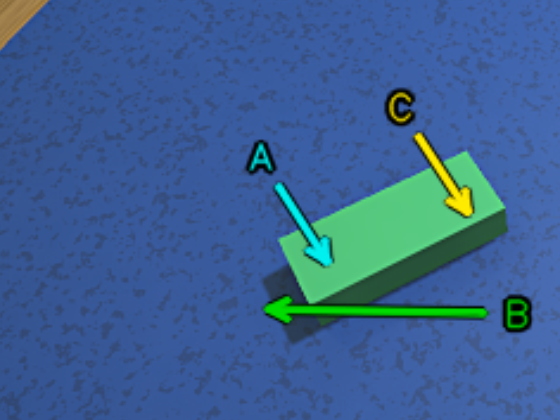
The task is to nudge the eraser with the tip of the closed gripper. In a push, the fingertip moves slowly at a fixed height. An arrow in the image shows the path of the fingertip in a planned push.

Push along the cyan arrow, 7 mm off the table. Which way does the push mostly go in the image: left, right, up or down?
down

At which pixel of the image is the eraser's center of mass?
(396, 235)

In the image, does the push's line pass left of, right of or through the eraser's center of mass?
Left of it

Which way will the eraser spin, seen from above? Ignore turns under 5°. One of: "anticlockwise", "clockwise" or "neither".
anticlockwise
